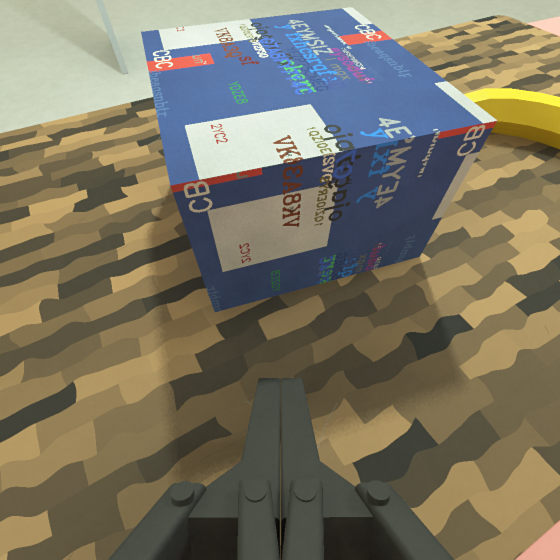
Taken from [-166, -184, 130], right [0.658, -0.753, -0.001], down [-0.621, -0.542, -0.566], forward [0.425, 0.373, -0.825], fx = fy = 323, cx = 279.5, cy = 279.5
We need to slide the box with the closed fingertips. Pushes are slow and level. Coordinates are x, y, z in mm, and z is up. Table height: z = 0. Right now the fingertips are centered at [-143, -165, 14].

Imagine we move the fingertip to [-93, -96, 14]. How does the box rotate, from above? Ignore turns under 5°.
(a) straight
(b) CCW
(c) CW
c

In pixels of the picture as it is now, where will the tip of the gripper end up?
[242, 225]

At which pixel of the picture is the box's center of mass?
[287, 150]
